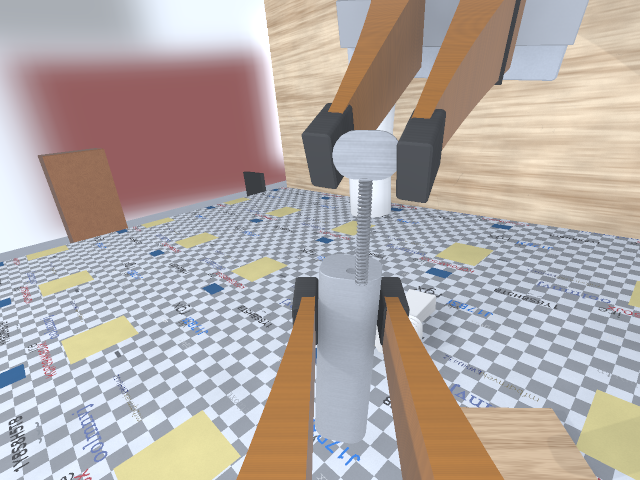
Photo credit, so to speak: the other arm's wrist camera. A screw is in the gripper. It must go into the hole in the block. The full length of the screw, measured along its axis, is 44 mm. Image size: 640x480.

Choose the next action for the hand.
Shift the screw 2.9 mm left and 8.2 mm to the far side. Then push it straight in.
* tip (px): [361, 283]
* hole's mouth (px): [352, 270]
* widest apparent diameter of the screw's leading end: 13 px
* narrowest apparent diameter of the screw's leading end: 7 px
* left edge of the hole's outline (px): [346, 270]
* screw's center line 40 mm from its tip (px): [367, 145]
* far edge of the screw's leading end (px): [361, 279]
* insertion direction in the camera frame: [-0.02, 0.93, 0.37]
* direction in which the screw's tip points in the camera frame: [0.01, 0.92, 0.39]
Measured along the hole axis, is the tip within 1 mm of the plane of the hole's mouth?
yes
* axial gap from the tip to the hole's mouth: 0.2 mm
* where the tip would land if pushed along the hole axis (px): [361, 283]
